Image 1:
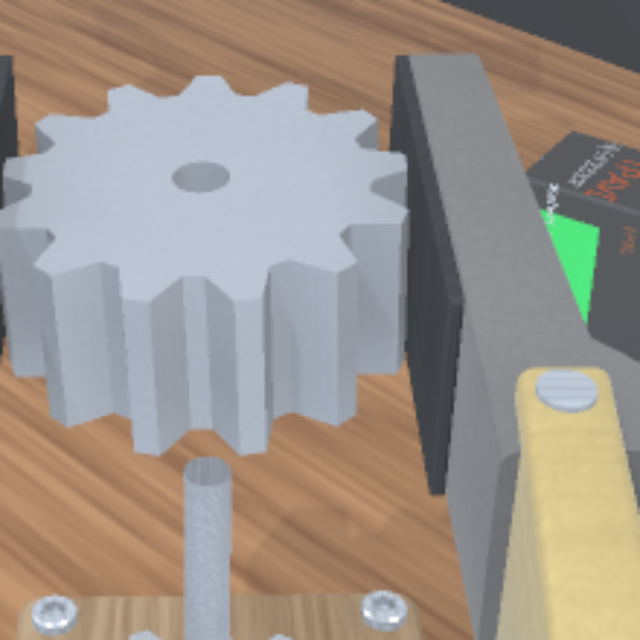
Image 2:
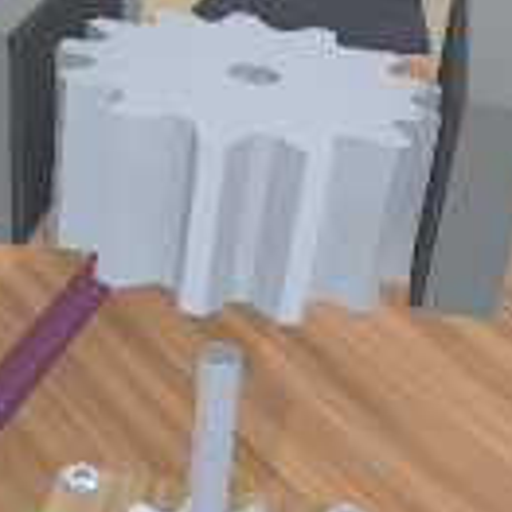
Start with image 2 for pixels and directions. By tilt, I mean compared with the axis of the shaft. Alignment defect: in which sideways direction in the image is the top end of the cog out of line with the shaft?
Right
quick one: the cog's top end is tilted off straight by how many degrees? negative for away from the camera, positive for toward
-3°
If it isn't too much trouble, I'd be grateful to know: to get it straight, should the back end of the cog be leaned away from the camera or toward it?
Toward
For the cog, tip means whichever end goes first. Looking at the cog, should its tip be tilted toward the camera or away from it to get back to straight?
away
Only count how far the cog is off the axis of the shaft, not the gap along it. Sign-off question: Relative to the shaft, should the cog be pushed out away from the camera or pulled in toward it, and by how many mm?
Out away from the camera, 2.0 mm
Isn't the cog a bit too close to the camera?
Yes
